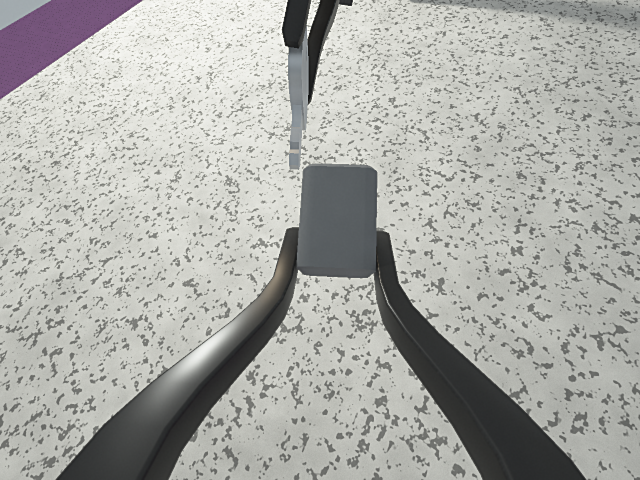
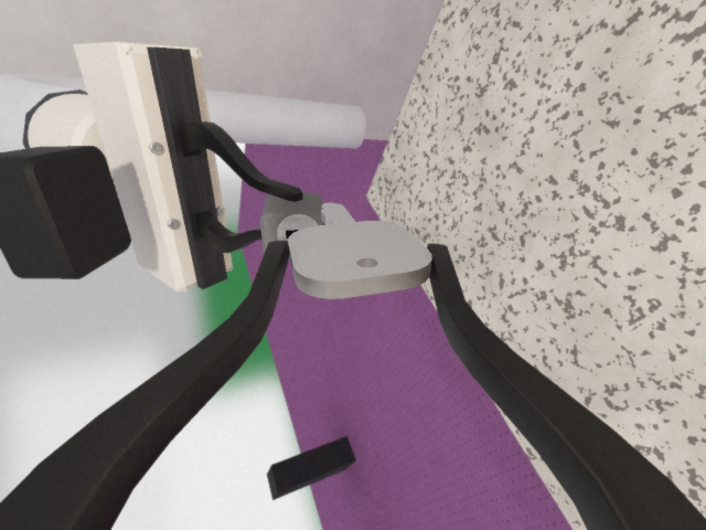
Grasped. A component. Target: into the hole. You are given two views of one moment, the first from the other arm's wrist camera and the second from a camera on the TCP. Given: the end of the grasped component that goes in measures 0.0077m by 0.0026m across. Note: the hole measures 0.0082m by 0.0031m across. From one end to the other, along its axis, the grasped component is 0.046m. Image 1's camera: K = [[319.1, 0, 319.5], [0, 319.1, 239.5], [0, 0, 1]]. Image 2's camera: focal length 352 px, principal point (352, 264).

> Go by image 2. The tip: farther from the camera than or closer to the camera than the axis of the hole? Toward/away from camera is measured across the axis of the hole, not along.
Closer
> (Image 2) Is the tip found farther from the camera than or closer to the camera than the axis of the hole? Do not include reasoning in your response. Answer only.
Closer
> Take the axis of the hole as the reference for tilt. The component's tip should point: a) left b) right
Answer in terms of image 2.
b
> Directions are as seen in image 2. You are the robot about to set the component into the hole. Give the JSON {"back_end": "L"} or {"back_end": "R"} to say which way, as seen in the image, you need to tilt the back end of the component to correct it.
{"back_end": "L"}
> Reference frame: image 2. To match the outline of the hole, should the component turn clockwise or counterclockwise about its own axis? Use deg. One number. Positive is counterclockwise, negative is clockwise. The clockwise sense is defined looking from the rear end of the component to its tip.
-2
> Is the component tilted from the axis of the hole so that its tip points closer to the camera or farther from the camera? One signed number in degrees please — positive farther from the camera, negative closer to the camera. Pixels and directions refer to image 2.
1
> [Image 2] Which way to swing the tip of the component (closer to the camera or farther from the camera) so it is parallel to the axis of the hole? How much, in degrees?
Closer, 1°
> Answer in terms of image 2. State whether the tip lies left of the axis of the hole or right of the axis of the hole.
Right
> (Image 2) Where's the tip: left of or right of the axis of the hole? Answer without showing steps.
Right
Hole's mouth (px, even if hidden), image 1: (335, 183)
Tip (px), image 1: (294, 167)
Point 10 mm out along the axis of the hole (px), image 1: (336, 144)
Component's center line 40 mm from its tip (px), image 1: (301, 55)
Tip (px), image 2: (327, 207)
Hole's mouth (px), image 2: (299, 234)
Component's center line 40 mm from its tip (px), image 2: (367, 270)
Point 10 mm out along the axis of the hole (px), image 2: (299, 247)
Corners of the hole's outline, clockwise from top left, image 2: (285, 230), (311, 229), (312, 238), (286, 239)
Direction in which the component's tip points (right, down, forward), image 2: [-0.25, -0.44, 0.86]
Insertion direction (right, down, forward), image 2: [-0.14, -0.48, 0.87]
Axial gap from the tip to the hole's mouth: 7.6 mm
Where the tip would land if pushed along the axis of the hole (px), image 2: (325, 198)
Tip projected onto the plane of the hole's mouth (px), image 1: (292, 193)
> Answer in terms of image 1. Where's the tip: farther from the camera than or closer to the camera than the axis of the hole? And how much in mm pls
Farther, 9.6 mm
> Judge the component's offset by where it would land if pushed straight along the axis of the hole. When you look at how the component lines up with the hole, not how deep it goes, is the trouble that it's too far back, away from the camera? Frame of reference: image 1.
Yes
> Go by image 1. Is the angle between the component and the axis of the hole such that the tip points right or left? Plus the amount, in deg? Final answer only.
Right, 1°
